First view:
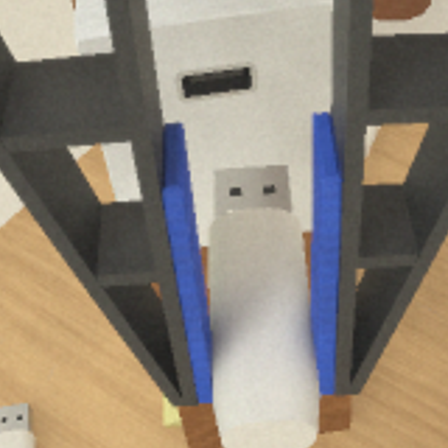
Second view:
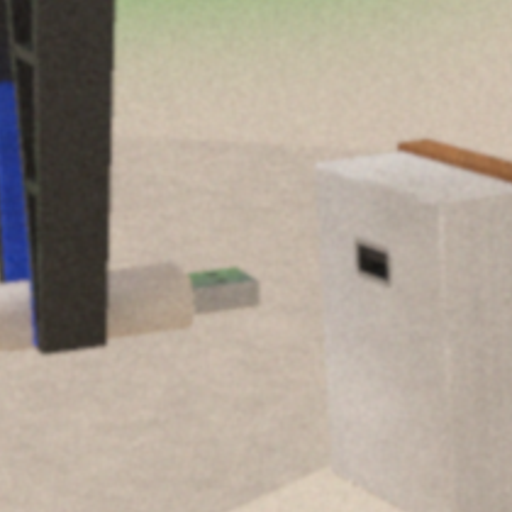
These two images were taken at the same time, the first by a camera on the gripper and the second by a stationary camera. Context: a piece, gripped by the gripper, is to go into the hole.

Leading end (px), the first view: (251, 175)
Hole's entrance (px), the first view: (216, 82)
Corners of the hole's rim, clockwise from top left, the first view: (180, 76), (250, 66), (252, 88), (184, 98)
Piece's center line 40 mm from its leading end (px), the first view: (265, 383)
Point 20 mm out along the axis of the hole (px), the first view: (229, 156)
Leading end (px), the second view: (248, 286)
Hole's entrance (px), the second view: (372, 262)
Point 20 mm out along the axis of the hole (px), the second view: (269, 277)
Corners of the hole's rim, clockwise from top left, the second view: (356, 242), (387, 253), (389, 282), (358, 270)
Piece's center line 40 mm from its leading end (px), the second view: (23, 315)
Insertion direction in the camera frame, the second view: [0.92, -0.14, 0.37]
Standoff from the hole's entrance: 0.025 m
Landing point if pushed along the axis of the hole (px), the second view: (380, 266)
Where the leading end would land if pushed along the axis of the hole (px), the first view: (233, 81)

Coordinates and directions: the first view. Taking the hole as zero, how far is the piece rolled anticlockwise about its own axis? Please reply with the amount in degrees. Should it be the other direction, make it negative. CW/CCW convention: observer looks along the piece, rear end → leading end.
-2

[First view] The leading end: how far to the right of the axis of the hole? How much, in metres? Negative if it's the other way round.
+0.003

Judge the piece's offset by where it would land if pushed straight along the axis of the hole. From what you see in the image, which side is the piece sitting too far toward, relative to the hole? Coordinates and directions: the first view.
The right

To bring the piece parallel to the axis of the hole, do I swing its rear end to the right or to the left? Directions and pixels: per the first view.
Right

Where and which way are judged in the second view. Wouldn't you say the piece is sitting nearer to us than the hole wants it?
Yes

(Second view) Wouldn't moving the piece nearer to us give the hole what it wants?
No
